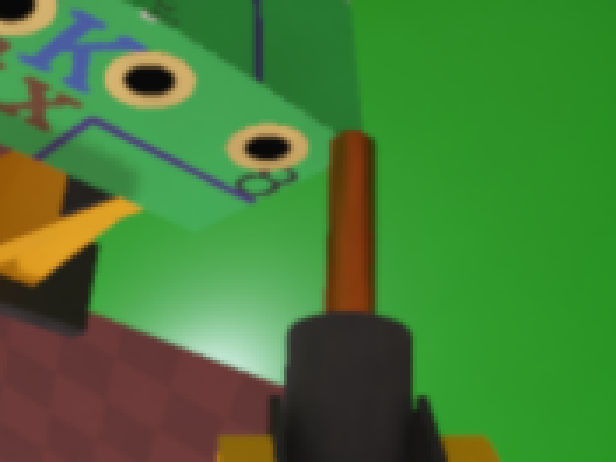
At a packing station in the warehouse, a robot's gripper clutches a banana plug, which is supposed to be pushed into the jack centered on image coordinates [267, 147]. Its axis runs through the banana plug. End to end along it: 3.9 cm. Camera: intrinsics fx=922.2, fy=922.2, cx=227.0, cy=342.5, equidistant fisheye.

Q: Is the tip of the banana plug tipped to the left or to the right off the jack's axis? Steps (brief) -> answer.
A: Tip at (352,138)
20 mm back along its center line: (348,361)
If it were straight, that would be at (367,361)
The difference has a component of 18.9 px to the left
At about 13.29 px/mm, that's 18.9 / 13.29 = 1.4 mm
Its rear end leans asin(1.4 / 20) = 4° that way, so its tip points to the right
Answer: right

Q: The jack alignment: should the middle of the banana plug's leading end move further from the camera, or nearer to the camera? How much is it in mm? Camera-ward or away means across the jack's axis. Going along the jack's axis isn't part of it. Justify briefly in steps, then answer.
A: Tip at (352,138), jack at (267,147)
Gap along the axis ≈ 0.9 mm
Pushed straight in, it lands at (351,129)
Its miss has a component of 14.4 px nearer to the camera
Scale that way ≈ 6.52 px/mm
Offset = 14.4 / 6.52 = 2.2 mm
Answer: further, 2.2 mm

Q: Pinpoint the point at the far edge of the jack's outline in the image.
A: (268,160)

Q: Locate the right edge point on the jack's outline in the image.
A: (291,146)

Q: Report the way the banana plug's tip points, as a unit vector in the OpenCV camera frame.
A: [0.07, -0.93, 0.36]
